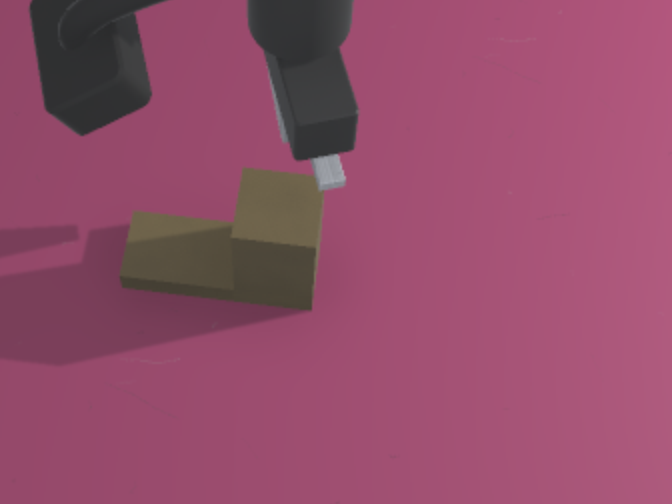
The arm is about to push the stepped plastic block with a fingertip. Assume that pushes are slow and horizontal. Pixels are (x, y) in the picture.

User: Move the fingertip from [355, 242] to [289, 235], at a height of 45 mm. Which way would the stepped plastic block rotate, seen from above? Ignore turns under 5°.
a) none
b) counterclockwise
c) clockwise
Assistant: a

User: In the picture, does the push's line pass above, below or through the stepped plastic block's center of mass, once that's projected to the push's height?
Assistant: Through it

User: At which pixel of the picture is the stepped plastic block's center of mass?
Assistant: [256, 244]
